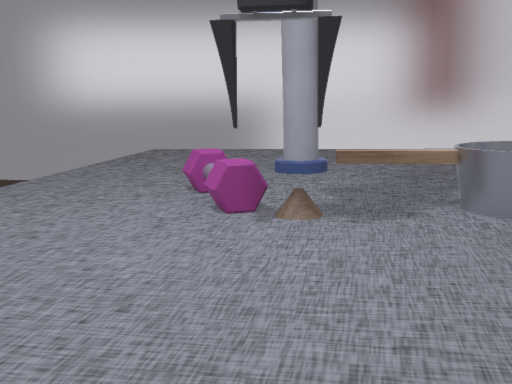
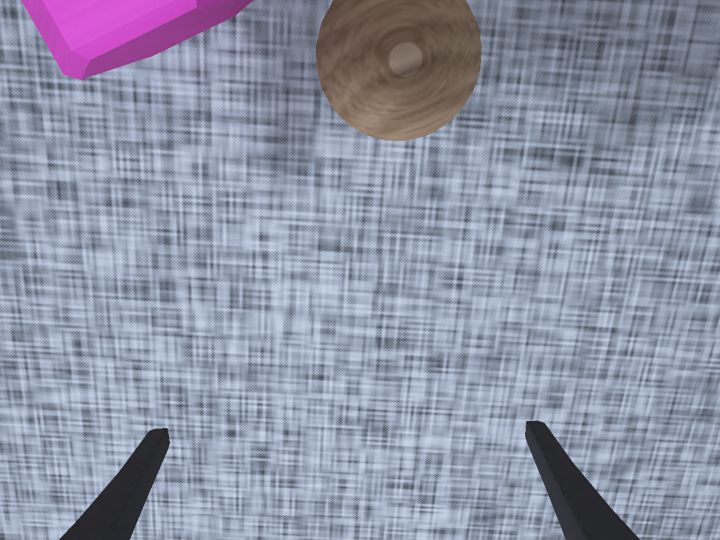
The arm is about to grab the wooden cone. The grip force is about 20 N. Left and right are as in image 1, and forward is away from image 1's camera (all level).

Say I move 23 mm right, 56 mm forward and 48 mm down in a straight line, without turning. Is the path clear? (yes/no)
yes
